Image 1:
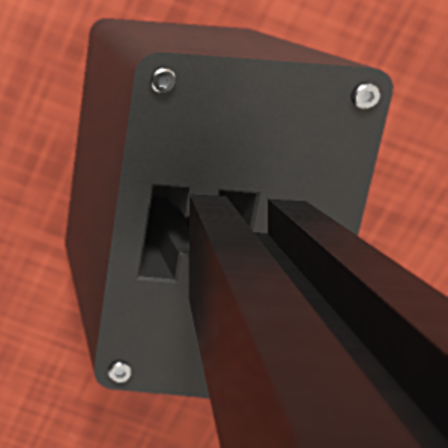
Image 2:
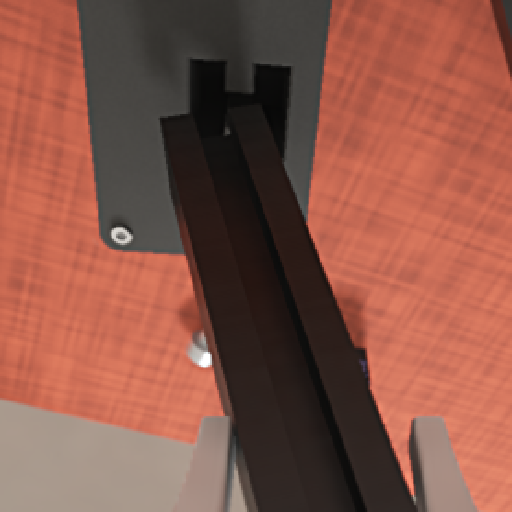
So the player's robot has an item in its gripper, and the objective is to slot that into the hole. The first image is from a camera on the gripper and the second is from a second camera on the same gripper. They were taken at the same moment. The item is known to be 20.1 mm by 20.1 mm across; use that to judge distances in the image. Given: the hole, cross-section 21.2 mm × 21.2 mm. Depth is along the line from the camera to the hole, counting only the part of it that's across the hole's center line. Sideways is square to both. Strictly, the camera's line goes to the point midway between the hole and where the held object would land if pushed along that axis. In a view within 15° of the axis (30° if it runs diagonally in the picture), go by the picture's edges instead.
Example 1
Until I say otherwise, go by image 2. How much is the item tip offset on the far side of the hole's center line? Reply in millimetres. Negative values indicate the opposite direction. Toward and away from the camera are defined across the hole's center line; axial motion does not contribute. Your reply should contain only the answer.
4
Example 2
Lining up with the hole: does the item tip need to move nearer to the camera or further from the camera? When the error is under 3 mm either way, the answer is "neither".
Nearer
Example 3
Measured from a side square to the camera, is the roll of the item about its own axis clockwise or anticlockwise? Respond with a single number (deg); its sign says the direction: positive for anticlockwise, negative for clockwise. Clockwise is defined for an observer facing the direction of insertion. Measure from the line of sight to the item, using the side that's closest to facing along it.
-10
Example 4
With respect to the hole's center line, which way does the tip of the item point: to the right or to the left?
Left
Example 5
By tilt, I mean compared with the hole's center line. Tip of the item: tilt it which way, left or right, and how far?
16° to the right
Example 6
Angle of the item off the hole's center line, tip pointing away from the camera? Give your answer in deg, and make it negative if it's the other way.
-11
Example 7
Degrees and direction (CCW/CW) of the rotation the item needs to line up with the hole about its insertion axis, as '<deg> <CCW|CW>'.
5 CW
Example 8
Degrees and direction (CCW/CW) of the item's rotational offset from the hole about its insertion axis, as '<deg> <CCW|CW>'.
5 CCW
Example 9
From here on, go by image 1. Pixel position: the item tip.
(244, 249)
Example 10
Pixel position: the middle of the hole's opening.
(197, 236)
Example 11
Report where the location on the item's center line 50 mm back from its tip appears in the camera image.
(318, 364)
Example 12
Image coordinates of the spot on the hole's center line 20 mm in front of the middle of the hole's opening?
(234, 290)
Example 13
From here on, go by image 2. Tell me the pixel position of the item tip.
(212, 147)
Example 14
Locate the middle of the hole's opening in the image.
(238, 111)
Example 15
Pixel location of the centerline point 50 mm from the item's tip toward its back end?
(270, 334)
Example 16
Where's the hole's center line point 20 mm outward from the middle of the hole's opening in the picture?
(235, 153)
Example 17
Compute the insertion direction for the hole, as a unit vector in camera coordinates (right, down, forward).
[-0.03, -0.63, 0.77]
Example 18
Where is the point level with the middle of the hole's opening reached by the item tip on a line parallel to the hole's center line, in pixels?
(215, 125)
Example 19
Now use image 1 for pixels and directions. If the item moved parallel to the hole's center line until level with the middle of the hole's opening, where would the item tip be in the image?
(223, 223)
